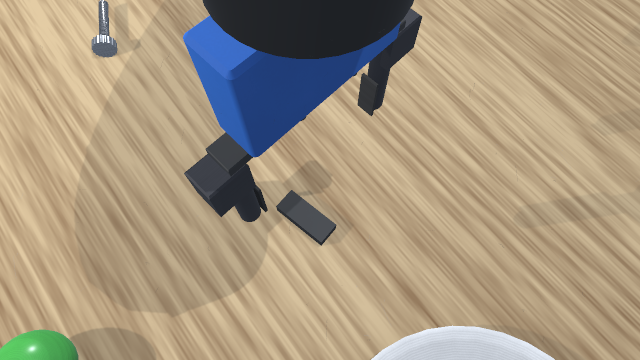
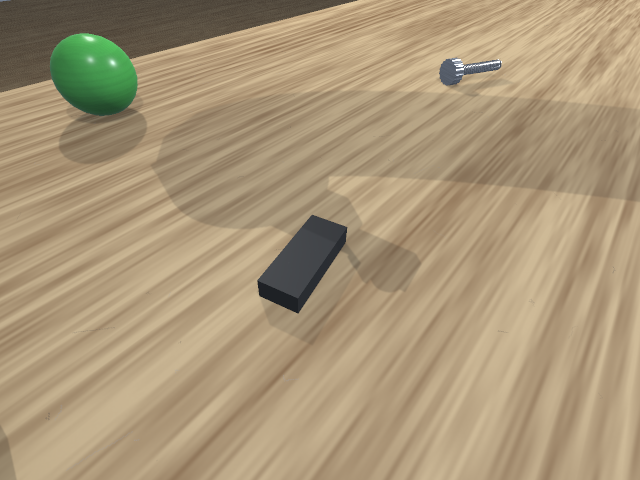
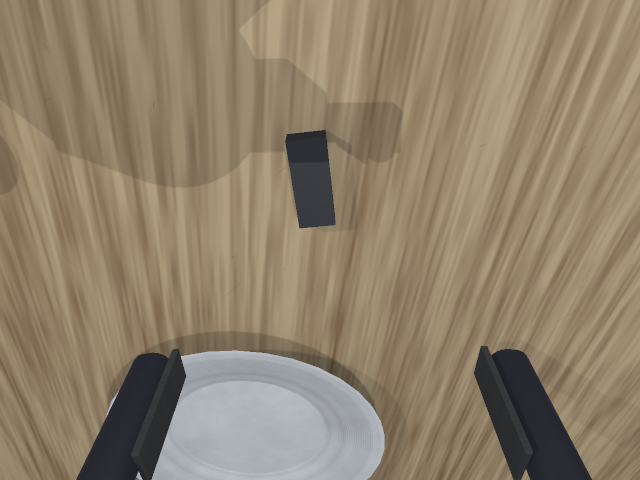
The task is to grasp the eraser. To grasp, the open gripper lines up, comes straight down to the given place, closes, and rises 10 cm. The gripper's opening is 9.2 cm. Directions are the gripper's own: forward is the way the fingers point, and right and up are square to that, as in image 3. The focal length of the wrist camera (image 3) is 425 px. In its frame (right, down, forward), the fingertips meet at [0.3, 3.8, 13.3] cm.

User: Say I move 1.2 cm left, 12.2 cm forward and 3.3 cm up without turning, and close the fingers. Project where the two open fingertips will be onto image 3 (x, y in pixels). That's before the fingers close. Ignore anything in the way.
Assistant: [213, 133] and [393, 130]

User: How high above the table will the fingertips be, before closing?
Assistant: 0.6 cm

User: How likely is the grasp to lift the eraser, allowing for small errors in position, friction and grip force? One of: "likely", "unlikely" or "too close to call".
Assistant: likely

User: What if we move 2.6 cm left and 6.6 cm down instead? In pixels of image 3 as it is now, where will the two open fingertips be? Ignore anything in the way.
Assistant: [151, 476] and [382, 475]

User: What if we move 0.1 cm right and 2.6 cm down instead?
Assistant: [201, 412] and [467, 410]

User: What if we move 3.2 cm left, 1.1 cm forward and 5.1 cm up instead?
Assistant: [41, 205] and [379, 199]

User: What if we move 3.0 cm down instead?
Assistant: [199, 420] and [461, 418]
